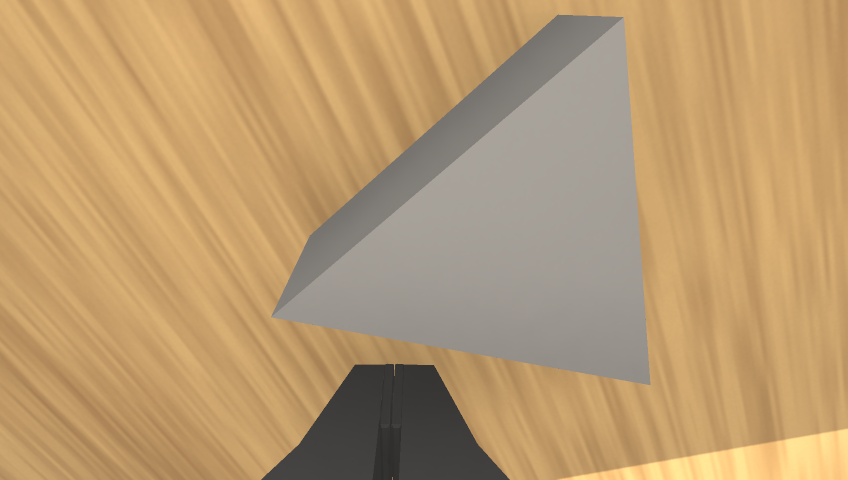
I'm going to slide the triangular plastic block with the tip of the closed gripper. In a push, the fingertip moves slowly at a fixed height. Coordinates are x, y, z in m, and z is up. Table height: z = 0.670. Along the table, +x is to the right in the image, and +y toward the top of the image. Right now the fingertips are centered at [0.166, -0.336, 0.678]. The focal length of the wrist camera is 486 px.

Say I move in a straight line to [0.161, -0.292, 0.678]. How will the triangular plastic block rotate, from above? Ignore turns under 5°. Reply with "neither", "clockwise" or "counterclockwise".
clockwise

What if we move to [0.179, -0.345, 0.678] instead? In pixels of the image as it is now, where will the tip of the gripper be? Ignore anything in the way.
[452, 426]
